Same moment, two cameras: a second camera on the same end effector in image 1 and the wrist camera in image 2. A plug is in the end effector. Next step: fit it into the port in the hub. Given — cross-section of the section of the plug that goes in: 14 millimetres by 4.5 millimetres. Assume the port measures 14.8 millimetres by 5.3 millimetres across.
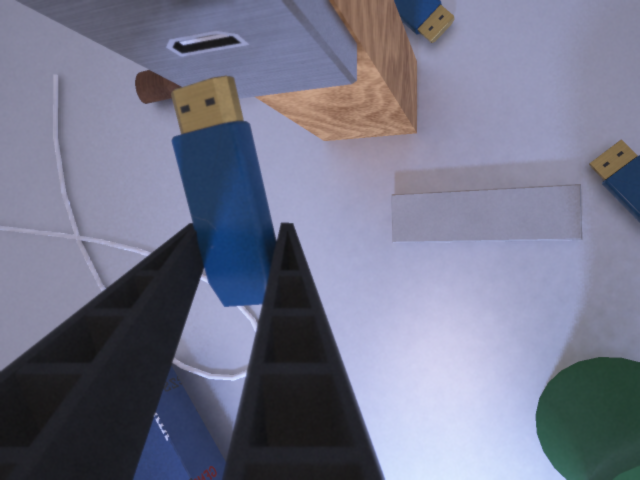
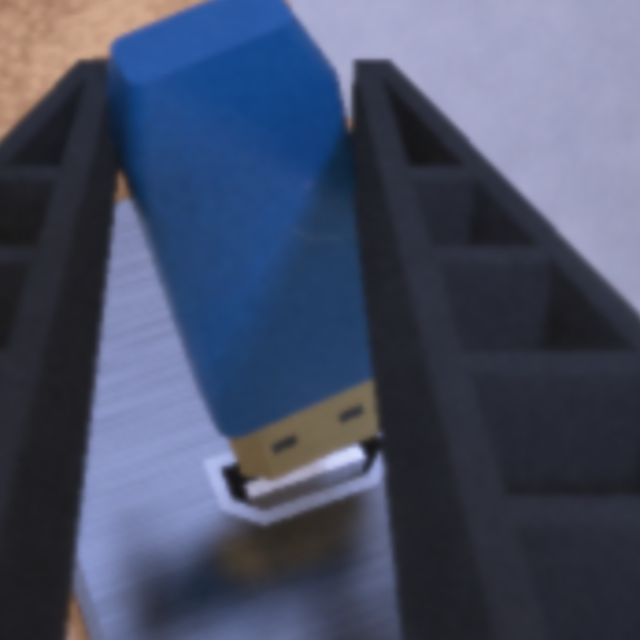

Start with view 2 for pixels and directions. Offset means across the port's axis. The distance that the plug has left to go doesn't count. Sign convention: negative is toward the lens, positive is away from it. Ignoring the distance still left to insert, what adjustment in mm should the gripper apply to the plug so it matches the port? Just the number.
1
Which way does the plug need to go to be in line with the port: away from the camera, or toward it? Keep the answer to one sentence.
It needs to go away from the camera.
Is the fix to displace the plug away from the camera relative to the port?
Yes
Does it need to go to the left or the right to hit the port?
left
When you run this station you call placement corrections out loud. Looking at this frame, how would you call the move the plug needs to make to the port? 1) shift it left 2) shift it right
1
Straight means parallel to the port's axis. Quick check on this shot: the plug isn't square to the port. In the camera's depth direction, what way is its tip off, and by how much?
Toward the camera, 10°
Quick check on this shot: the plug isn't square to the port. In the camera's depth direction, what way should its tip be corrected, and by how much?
Away from the camera, 10°
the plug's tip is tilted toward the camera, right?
yes
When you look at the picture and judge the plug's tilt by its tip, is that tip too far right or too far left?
The tip is too far right.
